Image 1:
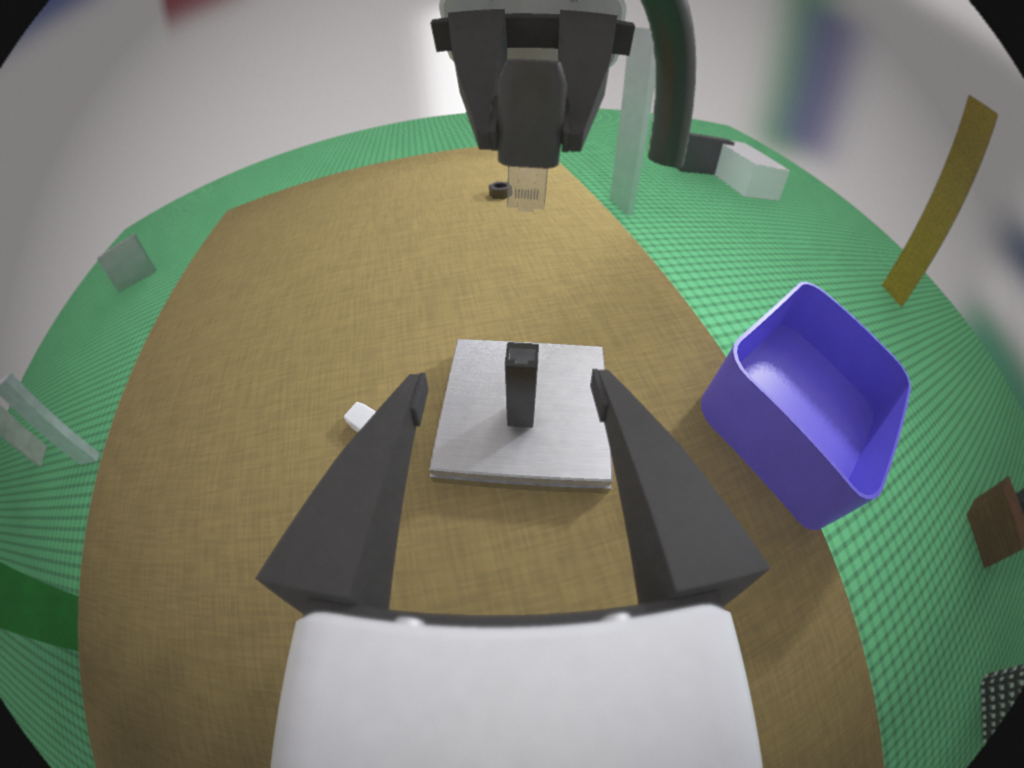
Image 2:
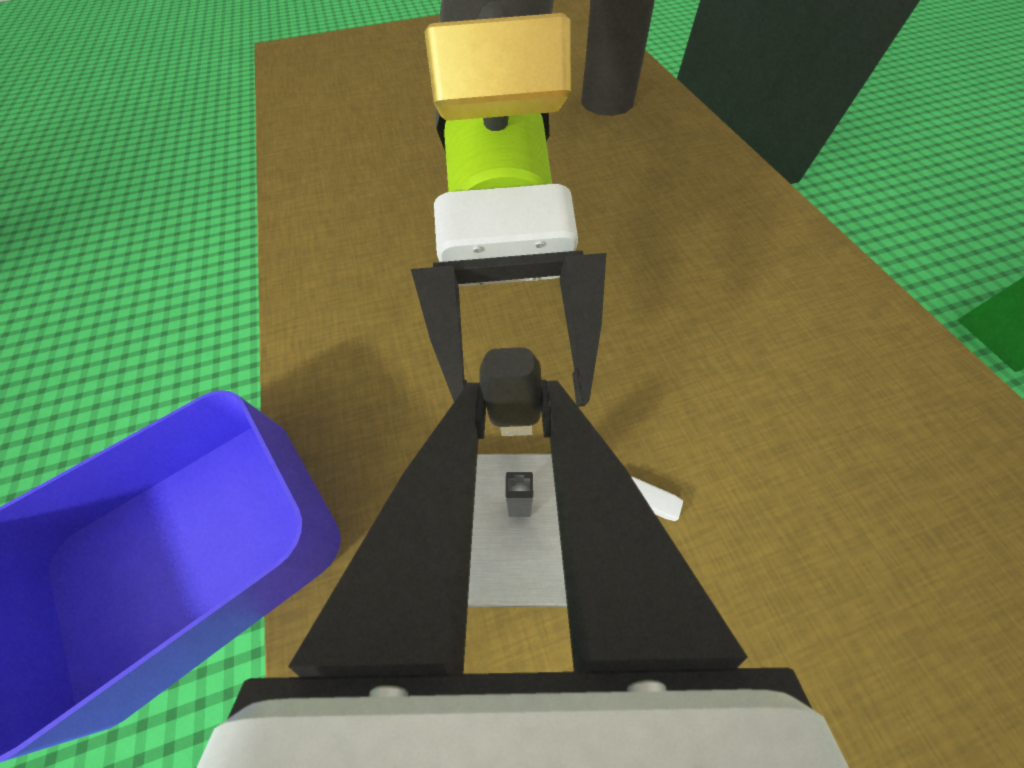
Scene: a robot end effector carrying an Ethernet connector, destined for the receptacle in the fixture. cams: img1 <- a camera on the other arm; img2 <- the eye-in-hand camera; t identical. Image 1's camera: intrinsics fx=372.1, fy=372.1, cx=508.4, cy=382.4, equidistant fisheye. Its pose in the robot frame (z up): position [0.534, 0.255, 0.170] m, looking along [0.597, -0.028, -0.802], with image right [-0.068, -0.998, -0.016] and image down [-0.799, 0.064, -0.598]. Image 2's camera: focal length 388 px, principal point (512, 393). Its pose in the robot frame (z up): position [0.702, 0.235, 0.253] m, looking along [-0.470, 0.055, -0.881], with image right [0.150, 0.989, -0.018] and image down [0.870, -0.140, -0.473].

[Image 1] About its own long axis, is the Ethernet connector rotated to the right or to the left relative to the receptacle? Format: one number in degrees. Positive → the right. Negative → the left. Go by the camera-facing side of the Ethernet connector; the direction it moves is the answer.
1
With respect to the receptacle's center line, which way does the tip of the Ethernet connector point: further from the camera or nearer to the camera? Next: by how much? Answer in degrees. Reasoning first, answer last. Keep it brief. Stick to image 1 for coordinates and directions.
If it were straight, the Ethernet connector would be seen about 64° from end-on
It's seen about 64° from end-on
Its upper end leans 64 - 64 = 0°
=> 0°
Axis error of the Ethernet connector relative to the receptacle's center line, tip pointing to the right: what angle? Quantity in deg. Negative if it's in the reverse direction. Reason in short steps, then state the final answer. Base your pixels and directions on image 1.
Tip at (526, 204)
30 mm back along its center line: (530, 114)
If it were straight, that would be at (526, 114)
The difference has a component of 4.2 px to the right
At about 3.6 px/mm, that's 4.2 / 3.6 = 1.2 mm
Its upper end leans asin(1.2 / 30) = 2° that way, so its tip points to the left
=> -2
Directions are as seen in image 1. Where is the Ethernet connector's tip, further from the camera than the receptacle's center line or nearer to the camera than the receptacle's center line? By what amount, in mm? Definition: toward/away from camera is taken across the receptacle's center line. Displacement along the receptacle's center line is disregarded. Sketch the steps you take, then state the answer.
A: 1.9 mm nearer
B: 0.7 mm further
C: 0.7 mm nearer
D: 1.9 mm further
Image 1: tip at (526, 204), receptacle at (522, 354)
Image 2: tip at (516, 427), receptacle at (519, 484)
Let g be the gap along the axis, d the offset away from image 1's camera, and s the offset to the right in image 1
s ≈ 0.6 mm
In image 1 it looks 48.0 mm out along the axis: 0.66 g + 0.75 d = 48.0
In image 2 it looks 21.3 mm out along the axis: 0.26 g - 0.97 d - 0.04 s = 21.3
Solving: g = 74.9 mm, d = -1.9 mm
=> A
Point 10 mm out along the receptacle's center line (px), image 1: (522, 339)
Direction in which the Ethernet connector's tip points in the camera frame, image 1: [-0.02, 0.60, 0.80]
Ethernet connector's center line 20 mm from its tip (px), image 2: (513, 404)
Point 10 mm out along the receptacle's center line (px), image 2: (519, 479)
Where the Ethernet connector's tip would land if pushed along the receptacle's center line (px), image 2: (518, 481)
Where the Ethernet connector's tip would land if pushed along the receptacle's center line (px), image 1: (523, 357)
